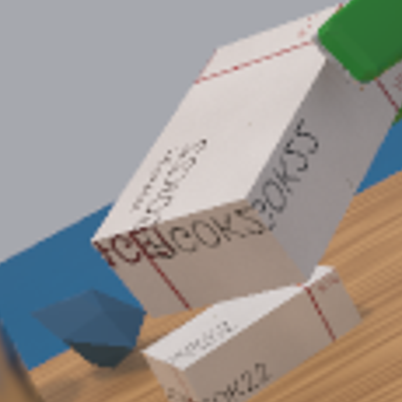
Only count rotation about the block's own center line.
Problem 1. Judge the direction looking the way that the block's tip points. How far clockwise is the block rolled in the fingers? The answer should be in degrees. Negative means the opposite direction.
-22.6

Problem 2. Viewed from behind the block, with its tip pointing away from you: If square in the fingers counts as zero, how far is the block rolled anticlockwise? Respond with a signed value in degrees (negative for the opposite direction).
+22.6
